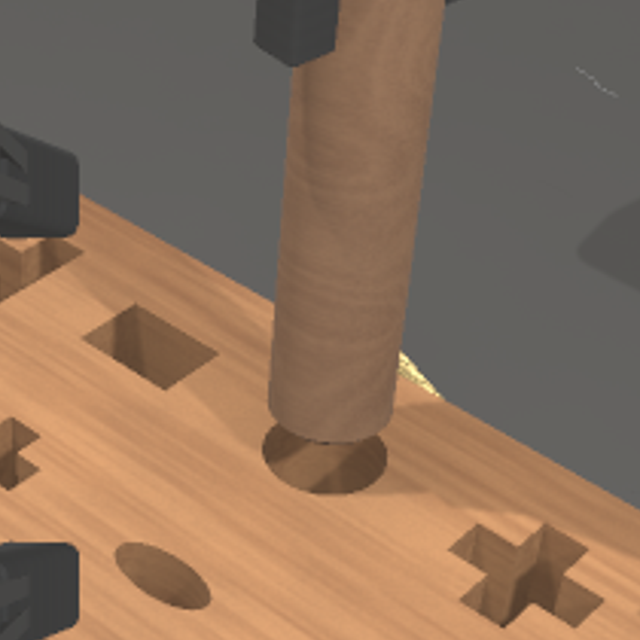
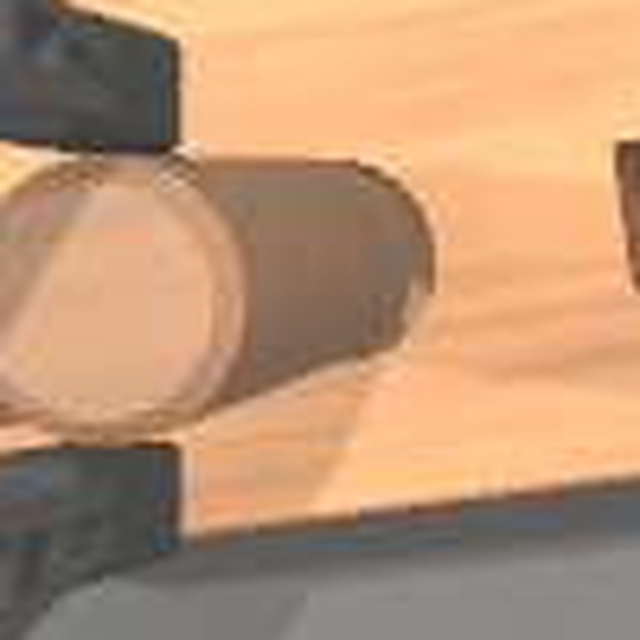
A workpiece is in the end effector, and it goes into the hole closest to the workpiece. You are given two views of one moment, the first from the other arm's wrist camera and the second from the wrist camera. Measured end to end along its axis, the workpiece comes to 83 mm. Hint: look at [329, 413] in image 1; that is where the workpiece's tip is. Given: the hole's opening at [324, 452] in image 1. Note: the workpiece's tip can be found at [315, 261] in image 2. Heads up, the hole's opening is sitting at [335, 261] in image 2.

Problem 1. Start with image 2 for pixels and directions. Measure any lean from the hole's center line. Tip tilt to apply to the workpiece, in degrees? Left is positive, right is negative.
-4°

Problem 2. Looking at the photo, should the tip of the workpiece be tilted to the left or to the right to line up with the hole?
To the right.

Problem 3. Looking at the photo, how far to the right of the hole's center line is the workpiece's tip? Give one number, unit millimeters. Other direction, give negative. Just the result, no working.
0.1

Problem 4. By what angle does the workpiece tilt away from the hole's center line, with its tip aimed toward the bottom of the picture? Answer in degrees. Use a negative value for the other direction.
-2

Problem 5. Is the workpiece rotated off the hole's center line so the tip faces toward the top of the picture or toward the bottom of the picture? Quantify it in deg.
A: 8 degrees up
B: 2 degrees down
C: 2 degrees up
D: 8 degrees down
C
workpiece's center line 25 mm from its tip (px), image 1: [341, 292]
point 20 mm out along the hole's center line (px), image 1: [335, 364]
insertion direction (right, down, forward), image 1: [-0.02, 0.76, 0.65]
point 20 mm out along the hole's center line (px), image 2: [287, 260]
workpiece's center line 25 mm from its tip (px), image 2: [265, 270]
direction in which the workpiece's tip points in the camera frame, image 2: [0.22, -0.06, 0.97]
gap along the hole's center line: 8.9 mm
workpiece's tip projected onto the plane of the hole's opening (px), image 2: [336, 261]
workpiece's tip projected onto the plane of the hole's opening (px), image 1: [324, 452]
